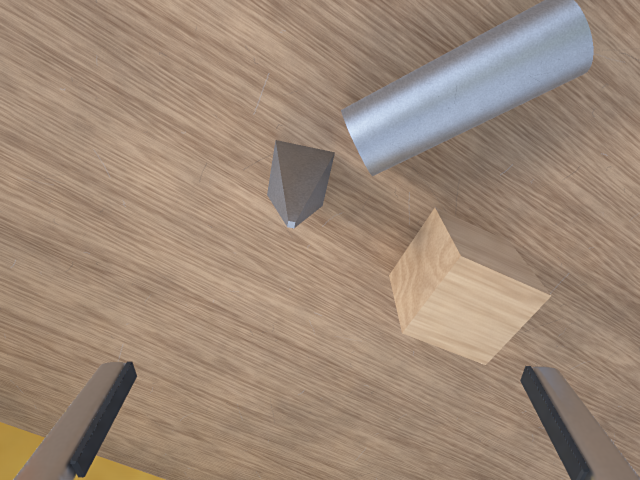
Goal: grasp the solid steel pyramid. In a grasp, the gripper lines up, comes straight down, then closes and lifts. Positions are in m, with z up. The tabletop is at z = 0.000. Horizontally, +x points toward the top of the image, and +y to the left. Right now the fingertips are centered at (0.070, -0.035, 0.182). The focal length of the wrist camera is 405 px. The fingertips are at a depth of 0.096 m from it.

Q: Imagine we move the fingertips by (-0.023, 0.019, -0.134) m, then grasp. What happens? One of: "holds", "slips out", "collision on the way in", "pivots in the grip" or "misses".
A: holds

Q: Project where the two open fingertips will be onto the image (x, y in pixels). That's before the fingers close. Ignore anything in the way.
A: (210, 211) and (375, 212)
